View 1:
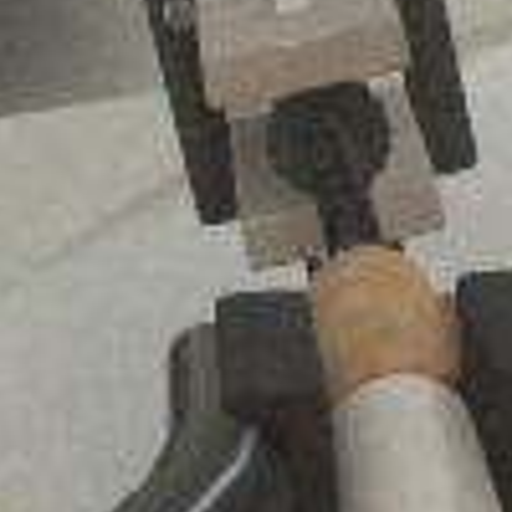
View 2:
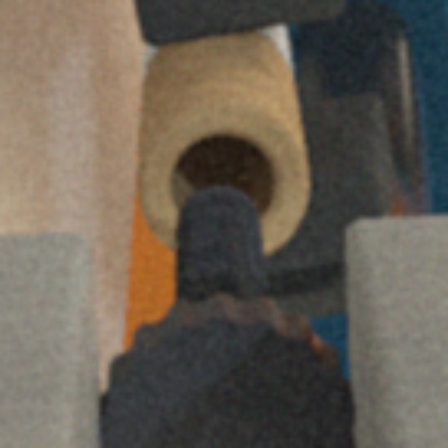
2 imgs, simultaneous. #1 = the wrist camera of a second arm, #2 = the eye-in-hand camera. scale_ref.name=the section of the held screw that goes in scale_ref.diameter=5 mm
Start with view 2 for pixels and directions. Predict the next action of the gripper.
It's lined up and straight, so guide it straight in.
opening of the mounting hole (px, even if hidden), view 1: (368, 303)
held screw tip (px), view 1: (360, 267)
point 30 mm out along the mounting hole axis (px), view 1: (337, 169)
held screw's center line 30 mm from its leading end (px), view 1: (330, 142)
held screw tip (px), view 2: (218, 225)
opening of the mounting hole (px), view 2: (222, 186)
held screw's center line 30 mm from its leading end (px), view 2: (226, 414)
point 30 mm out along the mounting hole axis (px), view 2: (231, 356)
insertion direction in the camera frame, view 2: [0.02, -0.24, 0.97]
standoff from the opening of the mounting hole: 8 mm
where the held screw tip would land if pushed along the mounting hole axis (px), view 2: (216, 186)
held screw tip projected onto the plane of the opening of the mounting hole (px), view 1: (369, 307)
